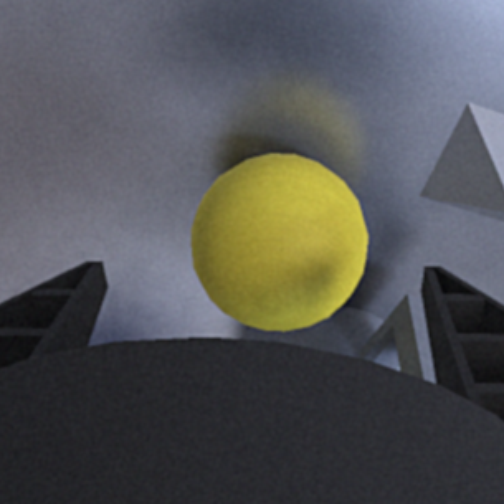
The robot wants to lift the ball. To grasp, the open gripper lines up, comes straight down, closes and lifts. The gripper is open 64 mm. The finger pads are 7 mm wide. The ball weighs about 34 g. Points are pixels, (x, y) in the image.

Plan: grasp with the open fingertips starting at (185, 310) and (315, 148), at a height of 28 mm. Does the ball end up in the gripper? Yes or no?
Yes
